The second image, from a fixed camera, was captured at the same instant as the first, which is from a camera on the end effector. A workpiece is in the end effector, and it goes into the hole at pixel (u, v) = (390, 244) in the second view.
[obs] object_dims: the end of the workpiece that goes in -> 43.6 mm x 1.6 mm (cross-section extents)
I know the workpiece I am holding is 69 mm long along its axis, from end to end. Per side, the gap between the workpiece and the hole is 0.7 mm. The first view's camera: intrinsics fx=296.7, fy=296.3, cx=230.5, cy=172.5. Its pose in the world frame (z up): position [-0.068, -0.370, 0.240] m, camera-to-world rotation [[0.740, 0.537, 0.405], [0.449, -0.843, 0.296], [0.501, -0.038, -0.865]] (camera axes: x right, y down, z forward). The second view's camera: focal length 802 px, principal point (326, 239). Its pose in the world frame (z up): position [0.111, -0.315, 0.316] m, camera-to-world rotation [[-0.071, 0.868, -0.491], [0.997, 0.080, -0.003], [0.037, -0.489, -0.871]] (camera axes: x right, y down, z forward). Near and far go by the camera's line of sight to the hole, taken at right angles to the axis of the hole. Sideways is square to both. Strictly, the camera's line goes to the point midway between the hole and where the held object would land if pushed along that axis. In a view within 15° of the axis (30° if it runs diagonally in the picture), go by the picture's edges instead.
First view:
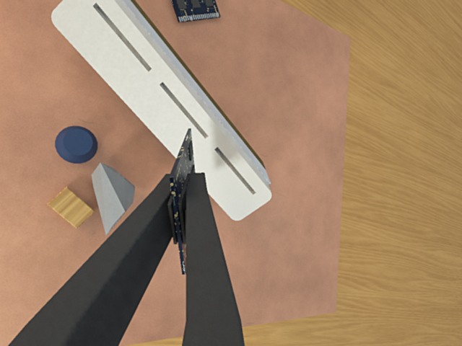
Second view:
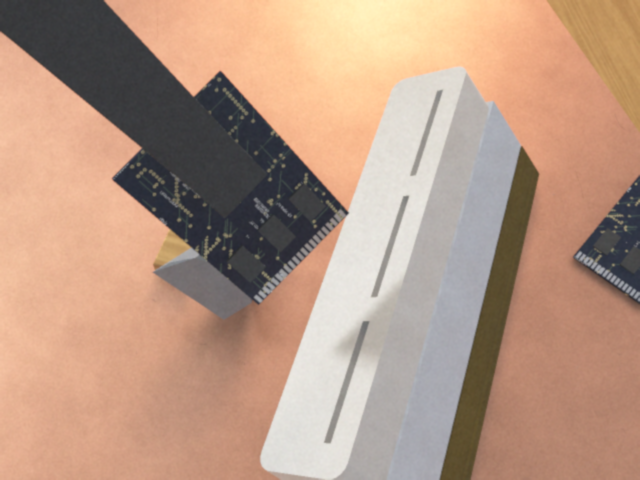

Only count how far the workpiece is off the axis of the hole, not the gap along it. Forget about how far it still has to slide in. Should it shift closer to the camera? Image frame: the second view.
No
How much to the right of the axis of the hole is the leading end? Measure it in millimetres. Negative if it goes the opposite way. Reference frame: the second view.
-26
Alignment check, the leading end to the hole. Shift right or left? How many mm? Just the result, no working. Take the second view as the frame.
right, 26 mm
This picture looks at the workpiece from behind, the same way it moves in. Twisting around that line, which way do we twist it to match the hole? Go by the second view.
Counterclockwise.
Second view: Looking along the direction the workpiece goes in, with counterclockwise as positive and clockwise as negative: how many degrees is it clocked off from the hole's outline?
-36°
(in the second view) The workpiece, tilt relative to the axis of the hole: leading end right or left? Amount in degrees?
0°
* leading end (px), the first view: (193, 164)
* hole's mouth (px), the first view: (184, 111)
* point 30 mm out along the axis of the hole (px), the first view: (178, 121)
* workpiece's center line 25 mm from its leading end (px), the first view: (189, 181)
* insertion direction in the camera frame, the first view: [-0.03, -0.39, 0.92]
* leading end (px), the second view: (303, 258)
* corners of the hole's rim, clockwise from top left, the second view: (403, 196), (409, 195), (377, 297), (370, 297)
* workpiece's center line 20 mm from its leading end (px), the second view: (268, 224)
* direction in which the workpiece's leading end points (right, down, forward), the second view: [0.54, 0.56, 0.63]
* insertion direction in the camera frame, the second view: [0.54, 0.56, 0.63]
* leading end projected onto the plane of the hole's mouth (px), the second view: (348, 302)
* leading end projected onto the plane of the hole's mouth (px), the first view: (196, 148)
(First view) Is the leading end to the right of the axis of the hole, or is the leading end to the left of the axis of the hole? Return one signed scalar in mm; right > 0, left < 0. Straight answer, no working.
+16
